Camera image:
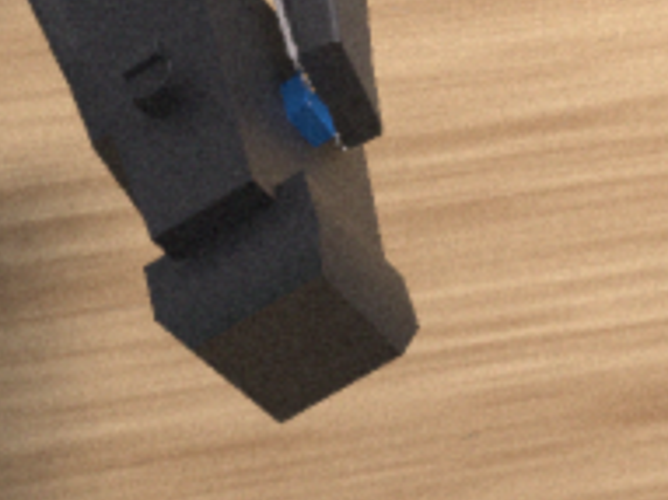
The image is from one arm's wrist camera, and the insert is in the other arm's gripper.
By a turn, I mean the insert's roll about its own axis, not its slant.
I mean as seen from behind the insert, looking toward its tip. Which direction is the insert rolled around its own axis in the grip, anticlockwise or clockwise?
Clockwise
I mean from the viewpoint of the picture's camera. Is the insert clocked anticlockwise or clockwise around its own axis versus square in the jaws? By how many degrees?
Anticlockwise, 11°
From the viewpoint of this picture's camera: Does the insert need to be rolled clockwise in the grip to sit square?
Yes
